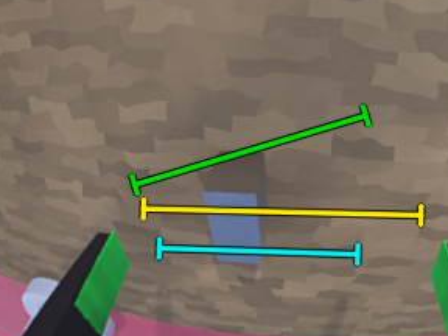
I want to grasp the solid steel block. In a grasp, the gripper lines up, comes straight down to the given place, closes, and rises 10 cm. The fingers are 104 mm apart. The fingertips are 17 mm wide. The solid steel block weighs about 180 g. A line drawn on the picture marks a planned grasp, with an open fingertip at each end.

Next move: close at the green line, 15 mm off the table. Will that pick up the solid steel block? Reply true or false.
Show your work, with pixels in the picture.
Open fingertips: [134, 184] and [365, 115]
Way in: clear.
The fingers overlap it by 14 mm from their tips.
They meet a corner or a slope.
That's too steep for friction to hold.
Answer: false
